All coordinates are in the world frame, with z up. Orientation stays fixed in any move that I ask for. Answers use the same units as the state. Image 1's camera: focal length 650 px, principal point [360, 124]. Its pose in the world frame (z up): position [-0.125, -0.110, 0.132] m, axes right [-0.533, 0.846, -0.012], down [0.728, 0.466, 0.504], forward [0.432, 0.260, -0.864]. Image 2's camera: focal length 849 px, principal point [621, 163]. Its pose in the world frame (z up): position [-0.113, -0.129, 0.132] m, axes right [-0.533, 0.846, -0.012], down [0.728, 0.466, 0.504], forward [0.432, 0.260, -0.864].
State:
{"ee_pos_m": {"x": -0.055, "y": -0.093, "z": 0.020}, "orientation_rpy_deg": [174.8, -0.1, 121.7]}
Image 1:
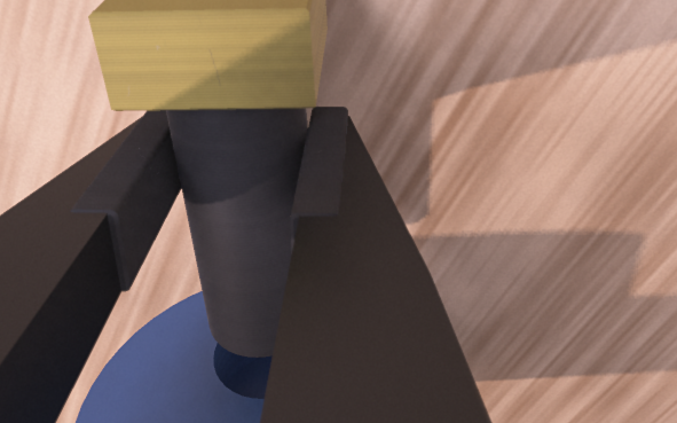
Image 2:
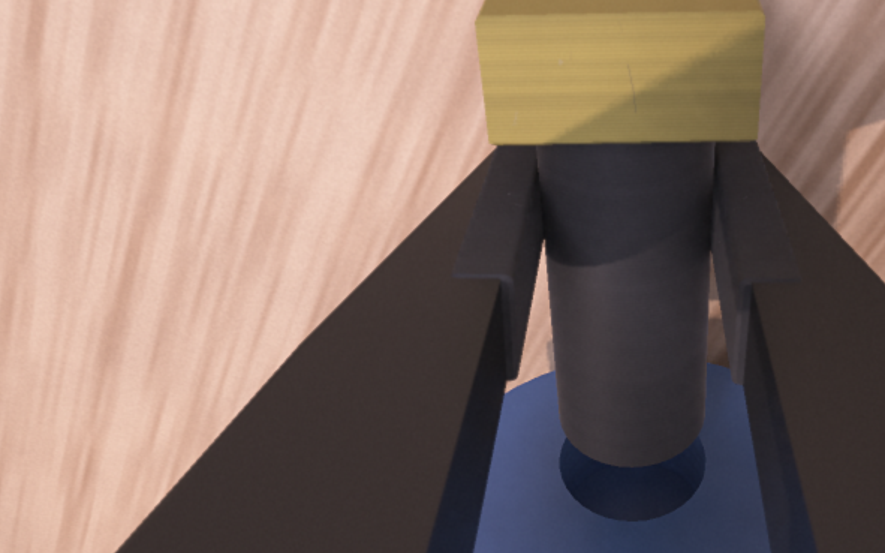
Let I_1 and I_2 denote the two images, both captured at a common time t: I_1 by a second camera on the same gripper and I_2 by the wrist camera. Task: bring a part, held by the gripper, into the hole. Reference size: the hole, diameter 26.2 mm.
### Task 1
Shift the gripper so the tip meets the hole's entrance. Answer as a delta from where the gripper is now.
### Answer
{"x": 0.009, "y": 0.006, "z": 0.000}
